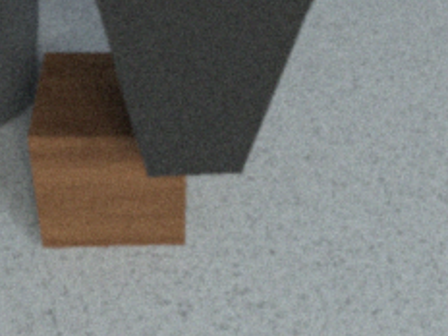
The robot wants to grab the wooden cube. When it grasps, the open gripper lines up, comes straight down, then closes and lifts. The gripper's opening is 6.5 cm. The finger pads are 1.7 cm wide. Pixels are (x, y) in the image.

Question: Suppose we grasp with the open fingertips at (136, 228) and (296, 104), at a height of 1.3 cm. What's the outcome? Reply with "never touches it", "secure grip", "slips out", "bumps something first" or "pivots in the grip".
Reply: bumps something first
